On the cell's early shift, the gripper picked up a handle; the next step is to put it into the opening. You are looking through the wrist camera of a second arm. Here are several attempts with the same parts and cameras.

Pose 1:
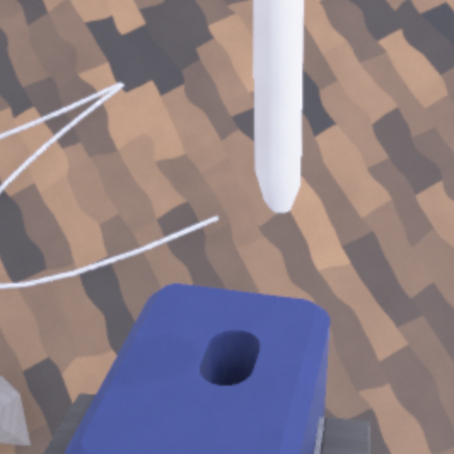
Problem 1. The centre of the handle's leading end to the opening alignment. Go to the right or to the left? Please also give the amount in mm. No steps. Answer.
Left, 6 mm
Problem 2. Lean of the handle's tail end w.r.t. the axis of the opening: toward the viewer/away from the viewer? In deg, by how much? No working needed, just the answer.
Away, 2°
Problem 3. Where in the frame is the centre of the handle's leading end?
(277, 203)
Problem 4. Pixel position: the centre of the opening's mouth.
(230, 356)
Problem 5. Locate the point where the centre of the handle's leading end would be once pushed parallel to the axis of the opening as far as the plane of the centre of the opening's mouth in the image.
(274, 332)

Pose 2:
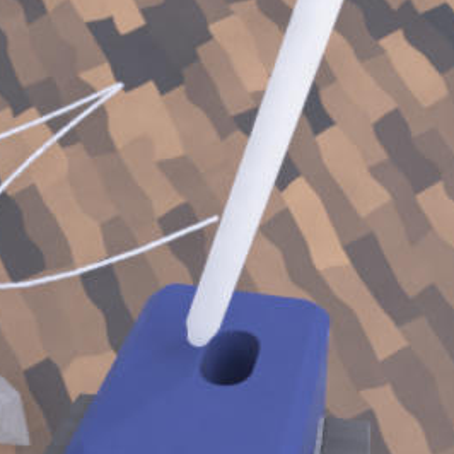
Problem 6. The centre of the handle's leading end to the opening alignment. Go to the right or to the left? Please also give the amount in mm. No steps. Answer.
Right, 4 mm
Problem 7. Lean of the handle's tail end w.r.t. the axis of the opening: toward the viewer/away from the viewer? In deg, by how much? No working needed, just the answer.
Toward, 6°
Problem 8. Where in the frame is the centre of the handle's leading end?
(199, 332)
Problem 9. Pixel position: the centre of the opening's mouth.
(230, 356)
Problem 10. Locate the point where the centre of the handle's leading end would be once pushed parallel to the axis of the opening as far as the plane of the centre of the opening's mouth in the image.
(200, 352)

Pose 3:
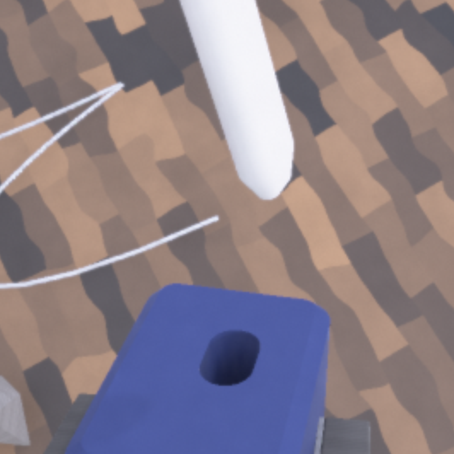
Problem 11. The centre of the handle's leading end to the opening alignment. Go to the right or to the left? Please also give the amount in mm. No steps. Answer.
Left, 6 mm
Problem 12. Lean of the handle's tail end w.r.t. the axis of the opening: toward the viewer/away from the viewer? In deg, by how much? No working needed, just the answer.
Toward, 8°
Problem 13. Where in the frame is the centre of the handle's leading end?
(274, 185)
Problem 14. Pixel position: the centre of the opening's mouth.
(230, 356)
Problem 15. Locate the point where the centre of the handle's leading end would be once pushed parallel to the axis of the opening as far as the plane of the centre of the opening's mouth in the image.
(271, 375)

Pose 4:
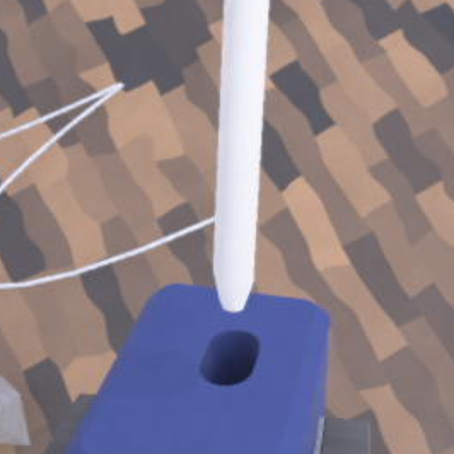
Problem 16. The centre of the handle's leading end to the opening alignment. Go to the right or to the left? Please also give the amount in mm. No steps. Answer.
0 mm
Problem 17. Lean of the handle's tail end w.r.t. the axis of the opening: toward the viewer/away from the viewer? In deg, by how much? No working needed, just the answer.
Away, 13°
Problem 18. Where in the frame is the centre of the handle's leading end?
(231, 303)
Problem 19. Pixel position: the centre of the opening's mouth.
(230, 356)
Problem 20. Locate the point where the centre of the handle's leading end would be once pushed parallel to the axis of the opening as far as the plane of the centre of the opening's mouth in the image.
(232, 364)

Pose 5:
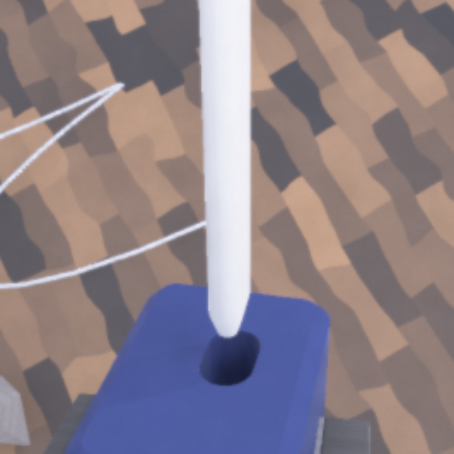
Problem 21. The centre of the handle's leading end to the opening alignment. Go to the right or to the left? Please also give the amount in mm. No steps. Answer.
0 mm
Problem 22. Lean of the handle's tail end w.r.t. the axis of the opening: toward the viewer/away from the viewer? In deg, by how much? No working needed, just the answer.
0°
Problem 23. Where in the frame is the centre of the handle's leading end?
(230, 324)
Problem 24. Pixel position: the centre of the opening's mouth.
(230, 356)
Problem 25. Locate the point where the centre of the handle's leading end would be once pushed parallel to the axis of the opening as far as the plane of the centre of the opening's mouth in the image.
(230, 356)

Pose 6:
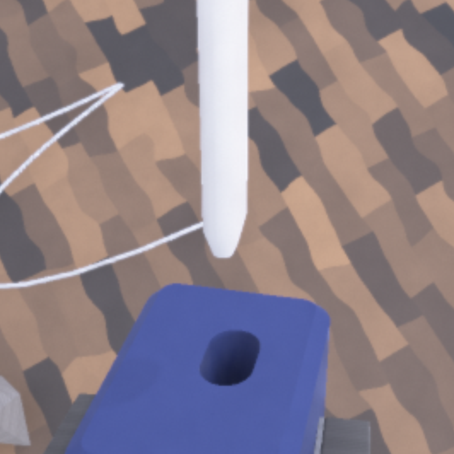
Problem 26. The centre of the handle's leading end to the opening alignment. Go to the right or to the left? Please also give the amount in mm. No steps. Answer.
0 mm
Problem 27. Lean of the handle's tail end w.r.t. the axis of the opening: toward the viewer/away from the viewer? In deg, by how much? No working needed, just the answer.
0°
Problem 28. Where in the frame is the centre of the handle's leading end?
(225, 246)
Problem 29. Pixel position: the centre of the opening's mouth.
(230, 356)
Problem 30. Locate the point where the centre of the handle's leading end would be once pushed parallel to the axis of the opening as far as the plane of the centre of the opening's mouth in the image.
(227, 356)

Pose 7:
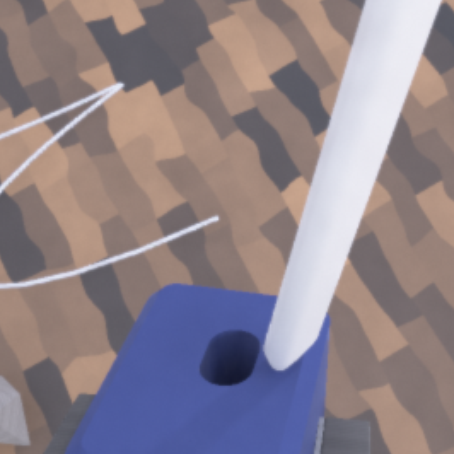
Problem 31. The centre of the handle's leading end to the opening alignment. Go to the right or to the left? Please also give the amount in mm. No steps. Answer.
Left, 8 mm
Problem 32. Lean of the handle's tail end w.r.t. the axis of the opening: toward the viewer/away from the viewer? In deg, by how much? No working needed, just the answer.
Toward, 15°
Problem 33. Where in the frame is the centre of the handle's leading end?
(285, 357)
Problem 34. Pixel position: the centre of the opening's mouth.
(230, 356)
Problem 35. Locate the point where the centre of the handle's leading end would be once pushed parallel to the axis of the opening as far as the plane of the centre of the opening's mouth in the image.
(285, 362)

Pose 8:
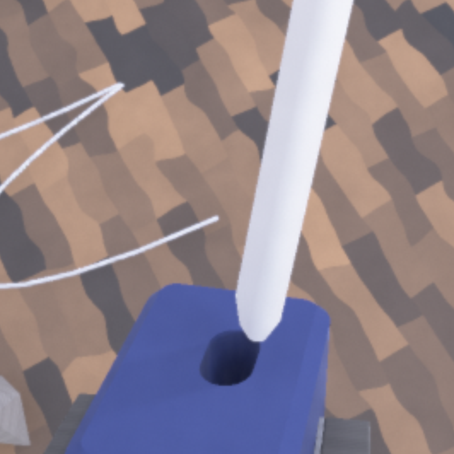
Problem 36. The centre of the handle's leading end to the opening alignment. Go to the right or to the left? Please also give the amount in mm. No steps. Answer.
Left, 3 mm
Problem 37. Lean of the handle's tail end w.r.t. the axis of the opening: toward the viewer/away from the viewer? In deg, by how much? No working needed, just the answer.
Away, 3°
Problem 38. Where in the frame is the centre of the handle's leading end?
(252, 329)
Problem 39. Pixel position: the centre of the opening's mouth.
(230, 356)
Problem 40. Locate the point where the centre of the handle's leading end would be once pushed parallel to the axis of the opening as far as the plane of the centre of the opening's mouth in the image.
(252, 355)
